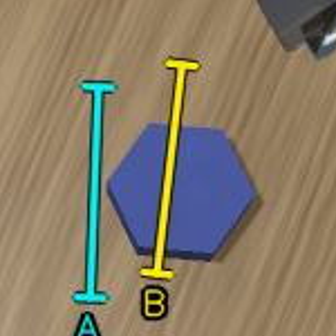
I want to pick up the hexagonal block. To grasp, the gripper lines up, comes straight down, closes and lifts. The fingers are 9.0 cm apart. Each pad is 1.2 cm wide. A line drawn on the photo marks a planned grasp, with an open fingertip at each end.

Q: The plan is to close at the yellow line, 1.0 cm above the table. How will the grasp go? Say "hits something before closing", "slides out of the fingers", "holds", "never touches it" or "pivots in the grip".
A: holds
